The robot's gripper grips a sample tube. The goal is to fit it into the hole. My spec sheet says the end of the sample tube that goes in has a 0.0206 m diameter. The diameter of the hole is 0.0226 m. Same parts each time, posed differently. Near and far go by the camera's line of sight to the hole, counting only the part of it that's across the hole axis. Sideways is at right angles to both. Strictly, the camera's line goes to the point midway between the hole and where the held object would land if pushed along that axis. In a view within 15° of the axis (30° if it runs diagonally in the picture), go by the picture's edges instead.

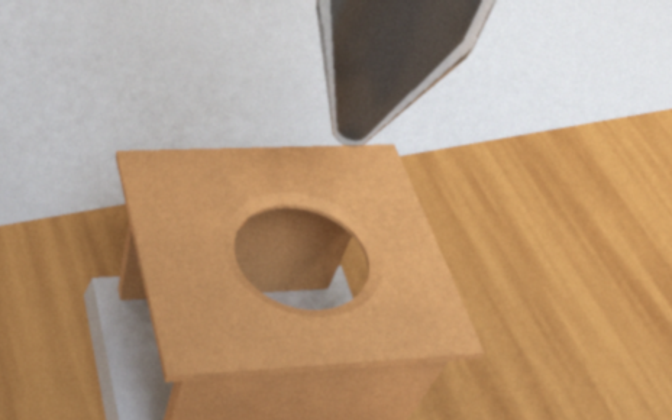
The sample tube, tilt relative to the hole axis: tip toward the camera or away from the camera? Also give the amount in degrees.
0°
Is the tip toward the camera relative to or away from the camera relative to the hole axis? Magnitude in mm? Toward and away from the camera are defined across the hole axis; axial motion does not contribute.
0.0 mm
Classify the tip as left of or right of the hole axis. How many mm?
0.0 mm

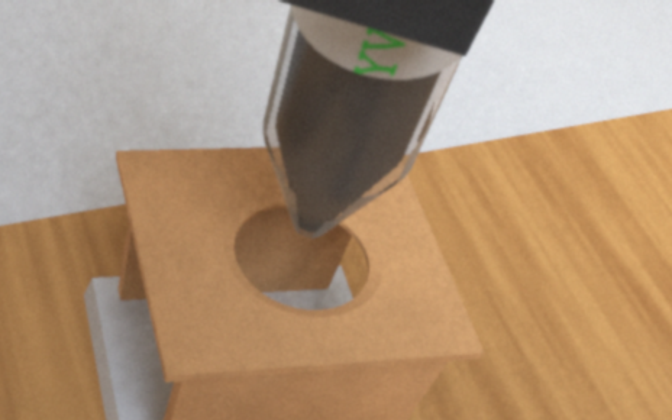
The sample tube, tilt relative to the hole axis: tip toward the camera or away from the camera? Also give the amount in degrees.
Away, 7°
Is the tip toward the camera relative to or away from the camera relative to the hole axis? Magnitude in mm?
Toward, 5.9 mm
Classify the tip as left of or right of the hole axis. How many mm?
Left, 0.7 mm

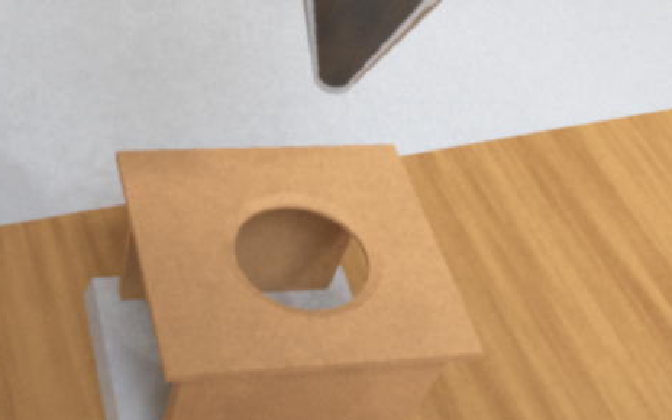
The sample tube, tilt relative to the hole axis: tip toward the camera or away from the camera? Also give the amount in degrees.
0°
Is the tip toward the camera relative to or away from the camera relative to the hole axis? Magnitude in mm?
Away, 4.2 mm
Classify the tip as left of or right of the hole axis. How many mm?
Left, 4.9 mm

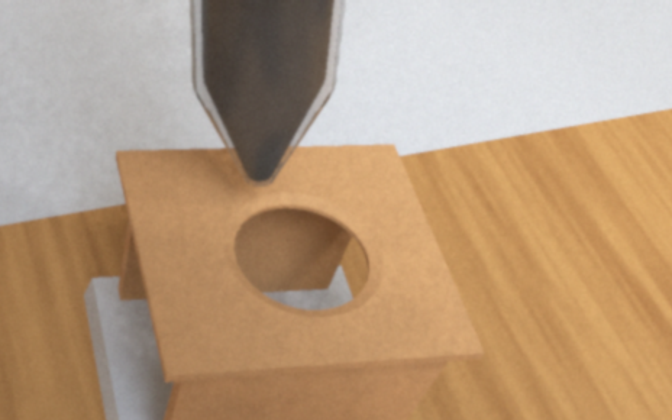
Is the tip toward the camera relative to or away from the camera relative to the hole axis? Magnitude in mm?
Away, 5.4 mm
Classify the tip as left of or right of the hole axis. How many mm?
Left, 10.7 mm

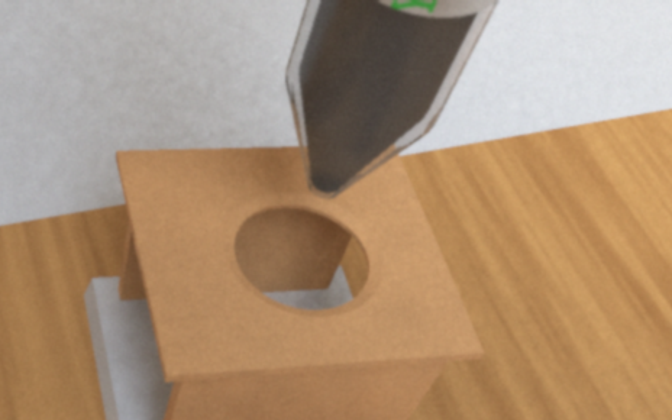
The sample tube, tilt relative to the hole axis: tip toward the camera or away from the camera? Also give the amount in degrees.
Away, 5°
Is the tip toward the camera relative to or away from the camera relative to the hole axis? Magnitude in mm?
Toward, 3.1 mm
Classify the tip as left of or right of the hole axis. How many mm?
Left, 0.8 mm

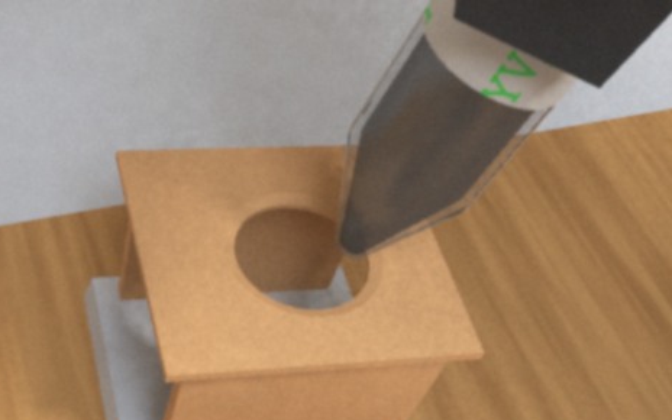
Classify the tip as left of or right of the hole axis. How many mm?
Right, 6.5 mm

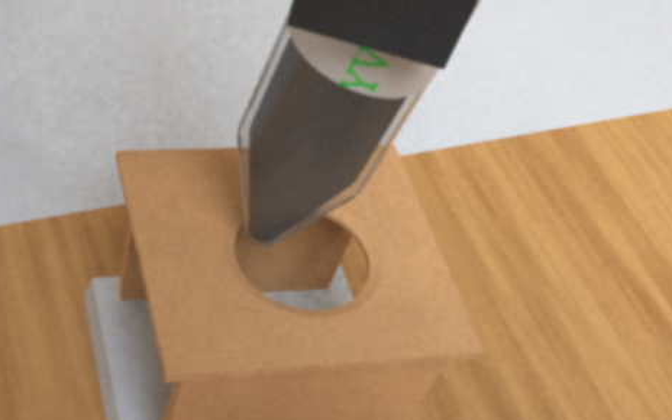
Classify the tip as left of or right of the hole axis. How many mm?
Left, 7.5 mm
